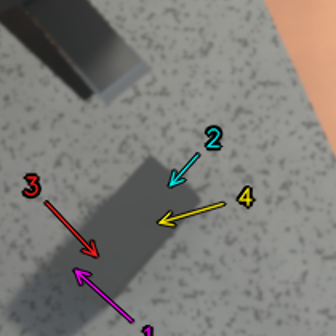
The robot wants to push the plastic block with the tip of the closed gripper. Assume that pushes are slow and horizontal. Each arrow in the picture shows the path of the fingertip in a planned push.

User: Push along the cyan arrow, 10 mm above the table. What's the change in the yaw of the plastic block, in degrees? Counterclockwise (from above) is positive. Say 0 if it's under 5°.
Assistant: 0
